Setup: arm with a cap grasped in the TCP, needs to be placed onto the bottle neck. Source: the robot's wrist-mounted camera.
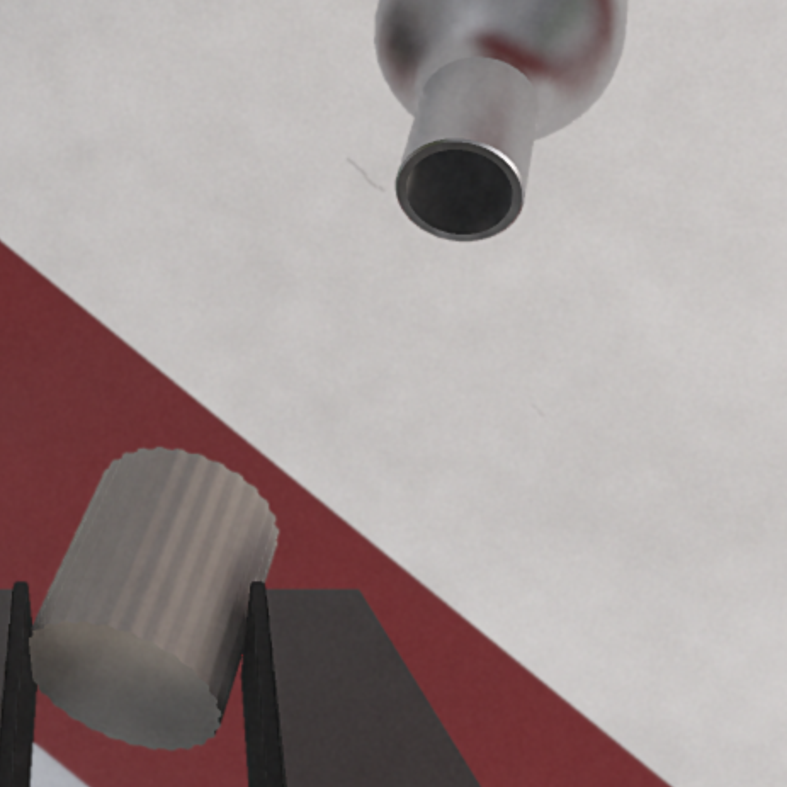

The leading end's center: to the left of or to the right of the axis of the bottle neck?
left
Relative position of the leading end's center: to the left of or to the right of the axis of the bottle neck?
left
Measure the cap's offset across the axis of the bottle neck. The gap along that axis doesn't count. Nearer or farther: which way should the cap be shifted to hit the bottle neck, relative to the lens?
Nearer
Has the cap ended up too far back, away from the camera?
Yes
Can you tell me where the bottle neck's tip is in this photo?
(458, 193)
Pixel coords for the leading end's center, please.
(187, 512)
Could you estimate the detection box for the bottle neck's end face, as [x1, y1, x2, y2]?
[394, 139, 524, 243]
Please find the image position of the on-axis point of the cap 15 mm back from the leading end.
(132, 656)
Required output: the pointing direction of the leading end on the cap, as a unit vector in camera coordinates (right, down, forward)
[0.33, -0.60, 0.73]
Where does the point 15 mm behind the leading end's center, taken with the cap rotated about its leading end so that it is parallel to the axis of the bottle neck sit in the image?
(132, 656)
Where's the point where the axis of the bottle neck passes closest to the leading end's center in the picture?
(416, 373)
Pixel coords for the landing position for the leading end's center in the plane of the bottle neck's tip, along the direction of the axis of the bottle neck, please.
(254, 342)
